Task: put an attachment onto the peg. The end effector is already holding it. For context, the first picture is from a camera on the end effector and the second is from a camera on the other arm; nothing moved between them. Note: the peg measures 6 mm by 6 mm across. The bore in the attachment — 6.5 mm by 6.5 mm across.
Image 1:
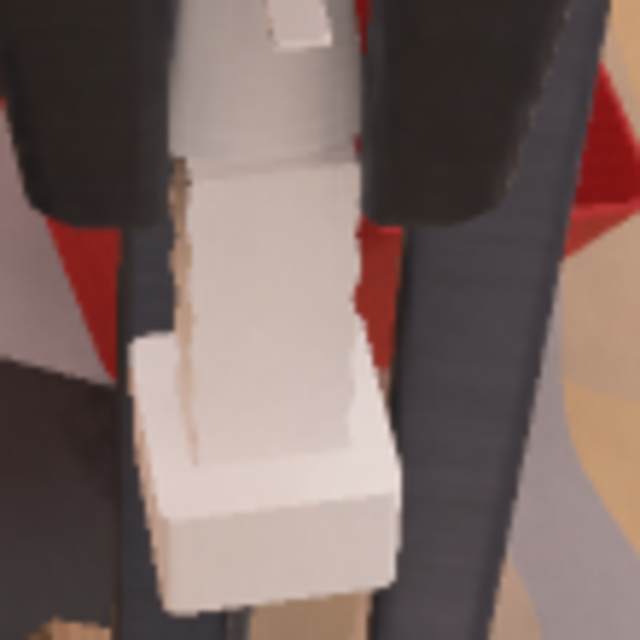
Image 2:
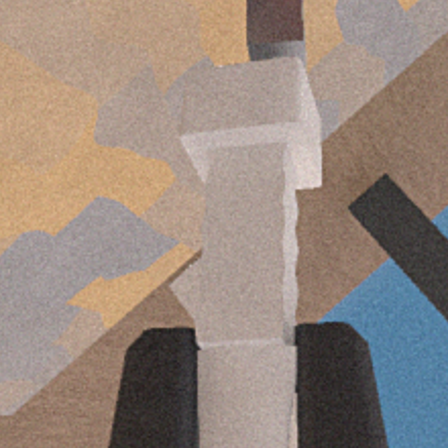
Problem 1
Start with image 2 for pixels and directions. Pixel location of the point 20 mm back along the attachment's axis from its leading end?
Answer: (249, 265)
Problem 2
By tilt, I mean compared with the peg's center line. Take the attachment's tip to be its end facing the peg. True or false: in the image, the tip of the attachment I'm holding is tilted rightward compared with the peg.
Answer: True
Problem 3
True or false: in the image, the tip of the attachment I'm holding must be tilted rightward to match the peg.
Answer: False
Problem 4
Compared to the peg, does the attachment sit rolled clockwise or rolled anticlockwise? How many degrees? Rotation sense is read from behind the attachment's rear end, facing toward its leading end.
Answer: 8° anticlockwise
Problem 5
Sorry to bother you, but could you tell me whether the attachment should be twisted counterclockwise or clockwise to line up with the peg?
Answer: Clockwise
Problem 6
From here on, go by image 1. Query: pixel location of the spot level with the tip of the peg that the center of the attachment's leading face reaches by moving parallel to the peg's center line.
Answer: (260, 539)
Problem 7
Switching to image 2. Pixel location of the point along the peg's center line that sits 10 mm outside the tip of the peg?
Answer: (279, 140)
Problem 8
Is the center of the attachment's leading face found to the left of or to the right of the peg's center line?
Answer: left
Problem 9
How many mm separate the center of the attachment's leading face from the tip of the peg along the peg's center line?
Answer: 2.7 mm
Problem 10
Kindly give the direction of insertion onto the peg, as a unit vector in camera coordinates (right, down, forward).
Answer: [0.01, -0.82, 0.57]
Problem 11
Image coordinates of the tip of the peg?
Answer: (277, 58)
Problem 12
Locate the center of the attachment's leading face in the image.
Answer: (255, 96)
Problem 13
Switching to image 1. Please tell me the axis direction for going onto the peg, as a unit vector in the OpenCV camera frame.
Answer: [0.01, 0.53, 0.85]
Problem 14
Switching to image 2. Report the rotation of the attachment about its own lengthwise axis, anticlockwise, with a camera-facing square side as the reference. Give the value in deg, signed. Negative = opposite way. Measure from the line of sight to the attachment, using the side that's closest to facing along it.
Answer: 15
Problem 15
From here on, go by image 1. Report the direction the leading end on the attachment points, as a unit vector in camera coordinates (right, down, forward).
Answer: [0.04, 0.59, 0.80]
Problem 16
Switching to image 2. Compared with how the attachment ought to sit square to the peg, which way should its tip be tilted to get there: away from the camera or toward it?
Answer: Toward it
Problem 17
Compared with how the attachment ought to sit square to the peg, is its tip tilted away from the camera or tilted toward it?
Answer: Away from the camera
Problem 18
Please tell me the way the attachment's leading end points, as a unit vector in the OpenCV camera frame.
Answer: [0.04, -0.78, 0.63]
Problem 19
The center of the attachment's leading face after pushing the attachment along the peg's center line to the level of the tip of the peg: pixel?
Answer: (254, 75)
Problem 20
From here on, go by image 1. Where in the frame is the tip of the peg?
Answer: (308, 494)
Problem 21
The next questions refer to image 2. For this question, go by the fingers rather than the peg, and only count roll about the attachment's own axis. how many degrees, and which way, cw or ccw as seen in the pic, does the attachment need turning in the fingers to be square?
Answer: 8° cw
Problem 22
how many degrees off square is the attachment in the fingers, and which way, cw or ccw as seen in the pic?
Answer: 8° ccw
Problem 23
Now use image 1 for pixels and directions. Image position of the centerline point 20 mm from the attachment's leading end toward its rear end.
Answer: (263, 256)
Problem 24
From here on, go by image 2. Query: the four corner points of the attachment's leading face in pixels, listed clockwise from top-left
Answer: (183, 68), (300, 53), (322, 122), (215, 133)
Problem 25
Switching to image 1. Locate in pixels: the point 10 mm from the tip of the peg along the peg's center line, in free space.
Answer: (317, 387)
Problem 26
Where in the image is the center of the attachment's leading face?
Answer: (262, 512)
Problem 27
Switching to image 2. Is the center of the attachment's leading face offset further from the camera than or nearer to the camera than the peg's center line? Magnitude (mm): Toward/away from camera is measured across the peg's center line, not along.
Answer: 3.2 mm further
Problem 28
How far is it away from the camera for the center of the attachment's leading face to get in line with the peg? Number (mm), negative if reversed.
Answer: -3.2
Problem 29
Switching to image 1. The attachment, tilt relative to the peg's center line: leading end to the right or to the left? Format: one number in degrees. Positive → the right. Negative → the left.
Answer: 2
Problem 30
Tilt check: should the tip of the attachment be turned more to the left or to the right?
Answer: left
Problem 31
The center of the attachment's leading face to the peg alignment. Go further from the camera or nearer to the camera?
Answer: further
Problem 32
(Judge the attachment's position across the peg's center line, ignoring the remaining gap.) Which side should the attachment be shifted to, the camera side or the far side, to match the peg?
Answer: The far side, 3.2 mm.
